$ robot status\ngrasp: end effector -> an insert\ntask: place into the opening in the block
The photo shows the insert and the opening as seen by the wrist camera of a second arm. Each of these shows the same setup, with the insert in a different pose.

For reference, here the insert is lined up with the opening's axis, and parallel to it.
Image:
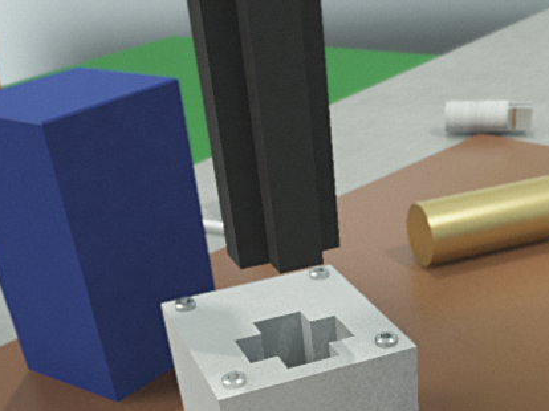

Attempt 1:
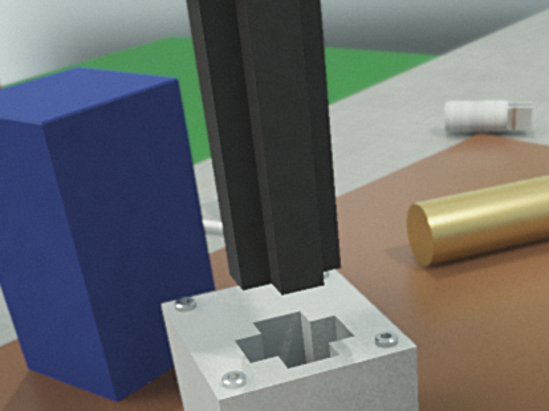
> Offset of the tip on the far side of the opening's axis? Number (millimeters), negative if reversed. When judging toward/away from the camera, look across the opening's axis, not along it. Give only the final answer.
-0.5

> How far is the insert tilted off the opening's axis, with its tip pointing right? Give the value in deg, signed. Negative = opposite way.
0
